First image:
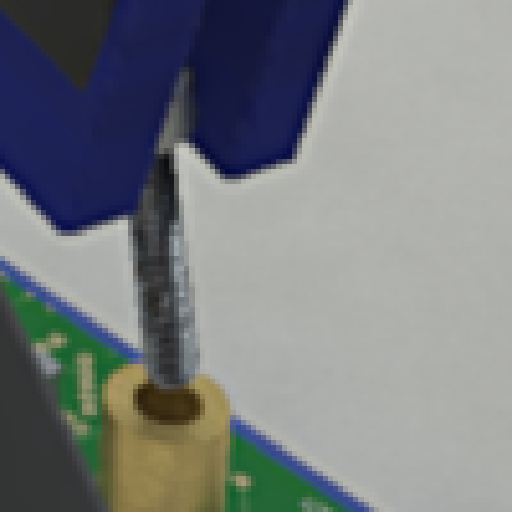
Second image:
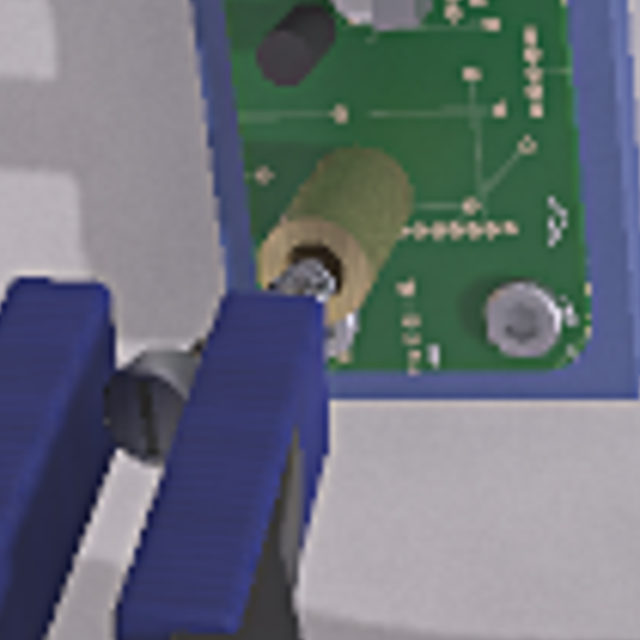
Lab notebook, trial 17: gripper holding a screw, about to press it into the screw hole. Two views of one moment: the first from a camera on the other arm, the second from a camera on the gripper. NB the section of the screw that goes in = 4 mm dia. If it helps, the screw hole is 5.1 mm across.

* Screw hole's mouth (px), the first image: (167, 402)
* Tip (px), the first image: (172, 369)
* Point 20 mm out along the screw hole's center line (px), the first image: (185, 162)
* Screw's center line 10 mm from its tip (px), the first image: (159, 260)
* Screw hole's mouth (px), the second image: (313, 272)
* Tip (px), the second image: (310, 282)
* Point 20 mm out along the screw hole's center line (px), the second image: (245, 380)
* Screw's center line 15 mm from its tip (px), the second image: (222, 356)
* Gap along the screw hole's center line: 0.3 cm
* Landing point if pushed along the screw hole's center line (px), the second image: (318, 270)
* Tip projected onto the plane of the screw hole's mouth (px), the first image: (170, 398)
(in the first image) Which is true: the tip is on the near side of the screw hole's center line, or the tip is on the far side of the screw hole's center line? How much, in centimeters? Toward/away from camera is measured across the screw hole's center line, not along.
0.0 cm
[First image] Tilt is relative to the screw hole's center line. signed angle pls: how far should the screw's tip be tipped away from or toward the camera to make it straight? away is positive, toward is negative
-7.4°
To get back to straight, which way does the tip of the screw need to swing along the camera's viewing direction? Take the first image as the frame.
Toward the camera
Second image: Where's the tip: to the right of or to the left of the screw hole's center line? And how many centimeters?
0.0 cm
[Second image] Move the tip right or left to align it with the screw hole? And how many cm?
0.0 cm
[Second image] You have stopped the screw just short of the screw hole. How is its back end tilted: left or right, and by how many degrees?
Left, 10.9°
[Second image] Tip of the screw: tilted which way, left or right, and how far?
10.9° to the right
